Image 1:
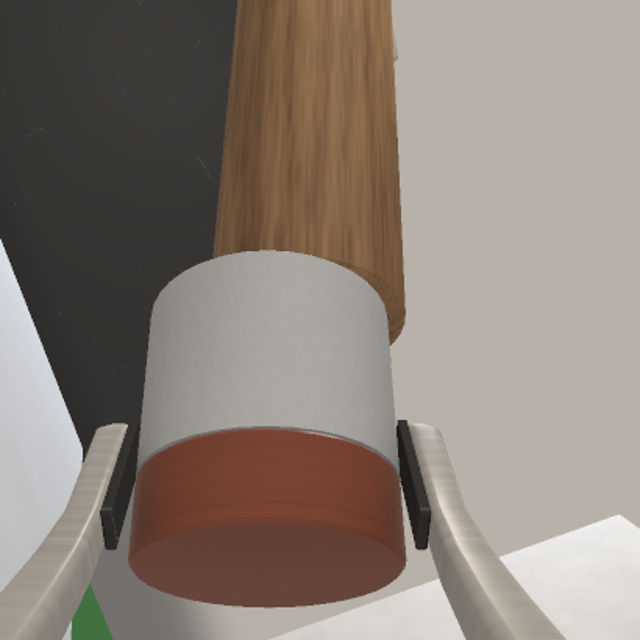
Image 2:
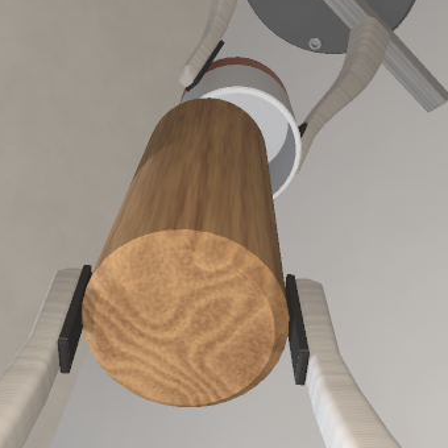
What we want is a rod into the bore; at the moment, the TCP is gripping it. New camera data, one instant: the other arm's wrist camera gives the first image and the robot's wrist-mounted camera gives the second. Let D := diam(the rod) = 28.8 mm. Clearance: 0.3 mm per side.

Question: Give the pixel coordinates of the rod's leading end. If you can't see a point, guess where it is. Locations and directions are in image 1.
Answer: [305, 332]

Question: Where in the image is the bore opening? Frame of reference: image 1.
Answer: [269, 326]

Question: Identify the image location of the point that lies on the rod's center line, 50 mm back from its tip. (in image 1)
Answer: [312, 93]

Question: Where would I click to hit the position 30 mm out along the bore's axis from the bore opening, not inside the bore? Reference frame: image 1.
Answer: [270, 169]

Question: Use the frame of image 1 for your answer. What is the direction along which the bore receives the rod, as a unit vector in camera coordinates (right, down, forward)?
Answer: [0.00, 0.88, -0.48]

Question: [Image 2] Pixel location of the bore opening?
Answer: [235, 152]

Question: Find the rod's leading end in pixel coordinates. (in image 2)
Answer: [207, 155]

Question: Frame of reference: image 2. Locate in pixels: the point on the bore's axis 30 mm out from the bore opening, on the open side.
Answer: [237, 200]

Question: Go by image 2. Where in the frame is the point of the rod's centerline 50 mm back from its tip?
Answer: [195, 239]

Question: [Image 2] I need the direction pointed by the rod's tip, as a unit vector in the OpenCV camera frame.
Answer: [0.07, -0.46, 0.89]

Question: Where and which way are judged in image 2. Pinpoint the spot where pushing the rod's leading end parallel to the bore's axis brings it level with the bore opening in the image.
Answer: [207, 152]

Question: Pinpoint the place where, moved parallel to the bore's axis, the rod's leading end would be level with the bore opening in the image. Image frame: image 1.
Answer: [306, 345]

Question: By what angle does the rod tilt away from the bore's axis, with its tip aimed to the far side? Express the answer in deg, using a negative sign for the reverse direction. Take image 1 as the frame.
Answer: 1

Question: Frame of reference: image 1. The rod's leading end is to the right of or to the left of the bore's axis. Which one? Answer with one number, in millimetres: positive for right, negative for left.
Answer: 5.2

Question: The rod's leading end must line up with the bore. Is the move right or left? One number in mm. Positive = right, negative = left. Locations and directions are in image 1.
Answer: -5.2

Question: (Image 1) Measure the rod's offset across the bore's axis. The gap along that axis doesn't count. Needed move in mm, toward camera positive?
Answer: 4.7 mm

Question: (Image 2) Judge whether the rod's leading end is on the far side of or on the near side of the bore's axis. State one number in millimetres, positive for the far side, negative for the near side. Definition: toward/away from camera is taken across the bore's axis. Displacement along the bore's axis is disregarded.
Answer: -0.1
